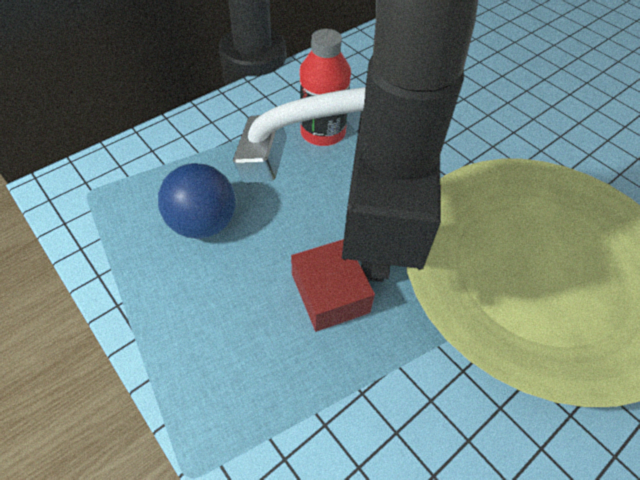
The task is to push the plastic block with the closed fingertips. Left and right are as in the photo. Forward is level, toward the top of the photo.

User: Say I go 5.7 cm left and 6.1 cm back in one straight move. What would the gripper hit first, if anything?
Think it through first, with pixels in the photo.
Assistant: Path of the gripper's tip: (372, 273) to (310, 332)
Height above the table: 0.7 cm to 0.7 cm
After 0.3 cm, a finger hits the plastic block at (360, 266).
Answer: The plastic block
